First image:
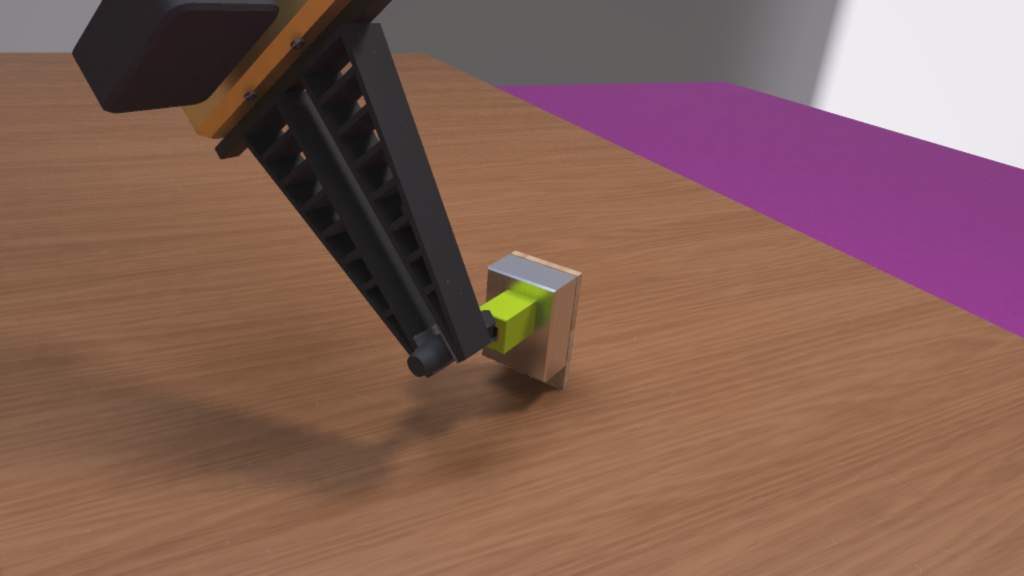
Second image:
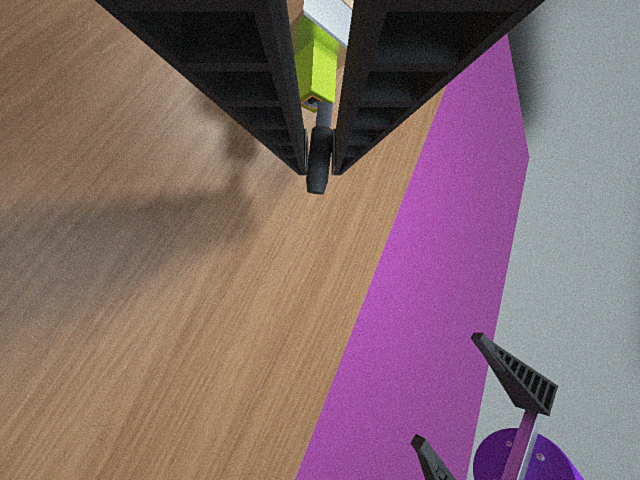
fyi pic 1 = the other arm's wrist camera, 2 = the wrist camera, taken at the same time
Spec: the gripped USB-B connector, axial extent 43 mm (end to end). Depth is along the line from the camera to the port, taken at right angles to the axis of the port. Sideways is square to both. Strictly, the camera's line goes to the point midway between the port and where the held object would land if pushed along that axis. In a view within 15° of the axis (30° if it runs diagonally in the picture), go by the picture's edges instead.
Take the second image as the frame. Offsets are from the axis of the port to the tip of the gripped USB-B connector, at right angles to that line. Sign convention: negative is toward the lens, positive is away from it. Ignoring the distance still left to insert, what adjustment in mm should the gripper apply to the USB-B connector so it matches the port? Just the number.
5.7
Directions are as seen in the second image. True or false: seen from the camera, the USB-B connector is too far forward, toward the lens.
True
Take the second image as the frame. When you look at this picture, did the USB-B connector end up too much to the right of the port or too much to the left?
right
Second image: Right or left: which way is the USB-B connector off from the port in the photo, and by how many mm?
Right, 6.3 mm
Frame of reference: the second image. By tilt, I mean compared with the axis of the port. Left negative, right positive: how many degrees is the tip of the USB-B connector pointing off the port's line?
4°
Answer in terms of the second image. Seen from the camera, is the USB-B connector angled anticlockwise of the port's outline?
Yes
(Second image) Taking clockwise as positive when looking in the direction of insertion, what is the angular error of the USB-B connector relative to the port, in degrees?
-41°
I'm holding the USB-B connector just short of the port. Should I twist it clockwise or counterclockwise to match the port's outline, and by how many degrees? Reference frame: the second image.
Clockwise, 41 degrees.
